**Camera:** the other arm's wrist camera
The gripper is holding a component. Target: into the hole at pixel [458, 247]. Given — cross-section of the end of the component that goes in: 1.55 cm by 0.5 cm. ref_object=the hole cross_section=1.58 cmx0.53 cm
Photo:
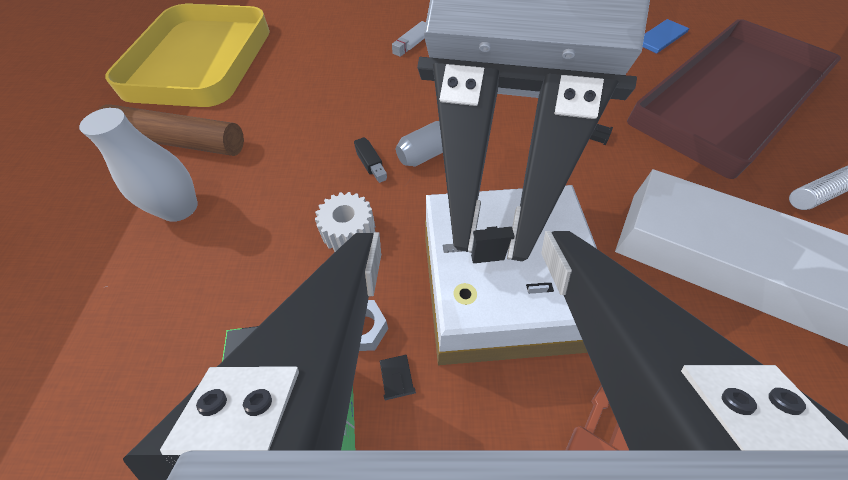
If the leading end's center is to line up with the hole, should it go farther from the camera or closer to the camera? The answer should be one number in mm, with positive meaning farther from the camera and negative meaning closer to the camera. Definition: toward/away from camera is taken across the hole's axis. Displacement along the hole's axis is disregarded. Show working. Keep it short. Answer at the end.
Leading end at (487, 257), hole at (458, 247)
Gap along the axis ≈ 9.2 mm
Pushed straight in, it lands at (485, 267)
Its miss has a component of 14.2 px closer to the camera
Scale that way ≈ 1.68 px/mm
Offset = 14.2 / 1.68 = 8.5 mm
So: +8.5
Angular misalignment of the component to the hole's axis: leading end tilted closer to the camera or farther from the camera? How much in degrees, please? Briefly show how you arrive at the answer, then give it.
If it were straight, the component would be seen about 32° from end-on
It's seen about 32° from end-on
Its rear end leans 32 - 32 = 0°
So: 0°
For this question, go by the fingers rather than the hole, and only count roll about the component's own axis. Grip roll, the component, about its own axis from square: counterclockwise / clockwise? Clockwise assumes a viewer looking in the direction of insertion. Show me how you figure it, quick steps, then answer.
Across its leading end, its midline runs from (471, 259) to (503, 256)
Square in the fingers, that would run from (471, 254) to (503, 260)
So it's rolled about 20° counterclockwise
So: Counterclockwise
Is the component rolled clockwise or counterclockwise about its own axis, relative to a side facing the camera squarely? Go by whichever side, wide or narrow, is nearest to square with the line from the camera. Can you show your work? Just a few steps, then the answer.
Across its leading end, its midline runs from (471, 259) to (503, 256)
Square to the camera, that would run from (471, 253) to (503, 261)
So it's rolled about 24° counterclockwise
So: Counterclockwise
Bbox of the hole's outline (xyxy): [442, 242, 474, 253]
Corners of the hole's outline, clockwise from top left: (442, 244), (472, 242), (474, 250), (443, 253)
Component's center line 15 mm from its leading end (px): (492, 240)
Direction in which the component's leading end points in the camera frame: [0.01, 0.54, 0.84]
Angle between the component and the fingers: 61°
